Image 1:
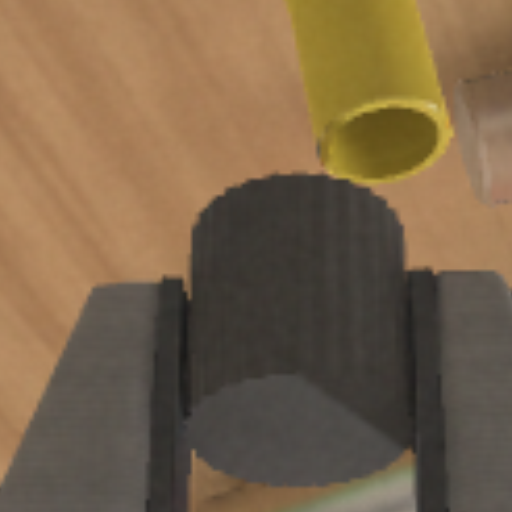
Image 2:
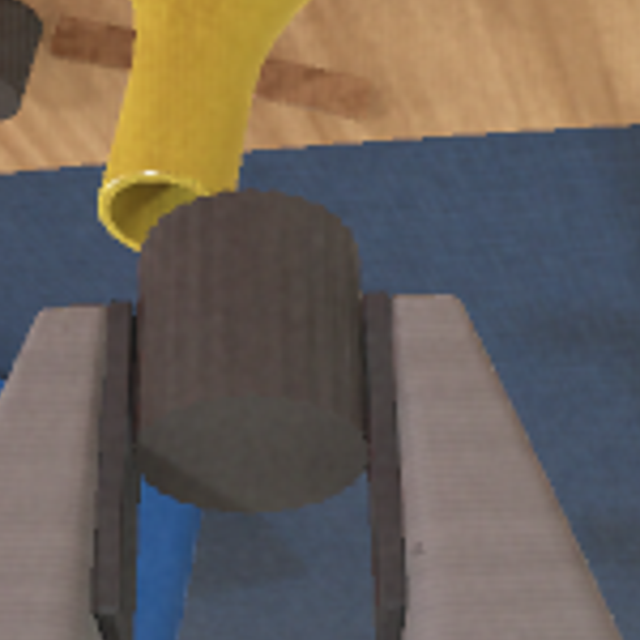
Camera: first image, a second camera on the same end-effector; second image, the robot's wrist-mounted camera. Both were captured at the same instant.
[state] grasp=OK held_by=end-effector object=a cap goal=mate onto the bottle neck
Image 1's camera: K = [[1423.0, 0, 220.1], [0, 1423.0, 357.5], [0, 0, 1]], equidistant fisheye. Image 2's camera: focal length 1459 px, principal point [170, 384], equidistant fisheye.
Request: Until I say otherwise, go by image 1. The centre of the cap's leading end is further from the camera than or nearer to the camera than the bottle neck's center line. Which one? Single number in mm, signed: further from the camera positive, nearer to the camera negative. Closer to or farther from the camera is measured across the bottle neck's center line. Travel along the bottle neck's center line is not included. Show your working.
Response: Image 1: leading end at [298, 240], bottle neck at [384, 143]
Image 2: leading end at [249, 259], bottle neck at [163, 217]
Let g be the gap along the axis, d the offset away from image 1's camera, and s the offset to the right in image 1
s ≈ -7.7 mm
In image 1 it looks 5.5 mm out along the axis: 0.79 g + 0.62 d + 0.03 s = 5.5
In image 2 it looks 1.6 mm out along the axis: 0.77 g - 0.6 d + 0.21 s = 1.6
Solving: g = 5.7 mm, d = 2.0 mm
So: 2.0
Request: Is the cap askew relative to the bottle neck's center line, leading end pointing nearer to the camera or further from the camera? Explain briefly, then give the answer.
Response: Leading end at [298, 240]
10 mm back along its center line: [298, 355]
If it were straight, that would be at [318, 356]
The difference has a component of 3.4 px nearer to the camera
At about 7.32 px/mm, that's 3.4 / 7.32 = 0.5 mm
Its tail end leans asin(0.5 / 10) = 3° that way, so its leading end points further from the camera
So: Further
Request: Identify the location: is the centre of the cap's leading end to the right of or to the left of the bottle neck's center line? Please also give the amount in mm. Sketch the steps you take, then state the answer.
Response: Leading end at [298, 240], bottle neck at [384, 143]
Gap along the axis ≈ 5.7 mm
Pushed straight on, it lands at [287, 179]
Its miss has a component of 102.6 px to the left
Scale that way ≈ 13.32 px/mm
Offset = 102.6 / 13.32 = 7.7 mm
So: 7.7 mm left
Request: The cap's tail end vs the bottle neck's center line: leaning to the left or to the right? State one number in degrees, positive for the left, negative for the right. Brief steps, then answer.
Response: Leading end at [298, 240]
10 mm back along its center line: [298, 355]
If it were straight, that would be at [318, 356]
The difference has a component of 18.3 px to the left
At about 14.36 px/mm, that's 18.3 / 14.36 = 1.3 mm
Its tail end leans asin(1.3 / 10) = 7° that way, so its leading end points to the right
So: 7
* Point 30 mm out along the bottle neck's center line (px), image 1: [464, 509]
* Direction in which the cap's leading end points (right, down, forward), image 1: [0.02, -0.84, 0.53]
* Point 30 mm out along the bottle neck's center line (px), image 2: [88, 569]
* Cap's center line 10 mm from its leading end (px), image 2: [250, 377]
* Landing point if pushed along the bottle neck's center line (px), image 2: [259, 199]
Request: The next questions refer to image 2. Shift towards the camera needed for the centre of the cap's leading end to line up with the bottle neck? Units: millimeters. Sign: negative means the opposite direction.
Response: -4.1
